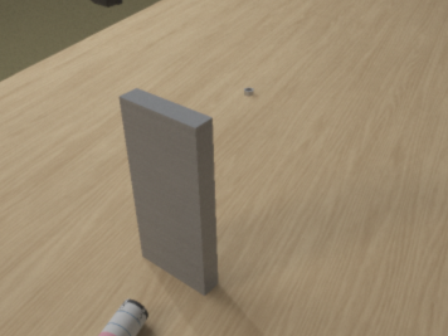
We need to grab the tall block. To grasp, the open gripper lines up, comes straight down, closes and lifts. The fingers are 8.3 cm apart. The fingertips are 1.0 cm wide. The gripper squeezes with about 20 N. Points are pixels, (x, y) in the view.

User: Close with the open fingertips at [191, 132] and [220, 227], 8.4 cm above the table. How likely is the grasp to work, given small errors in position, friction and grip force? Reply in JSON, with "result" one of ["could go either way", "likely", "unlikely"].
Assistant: {"result": "unlikely"}
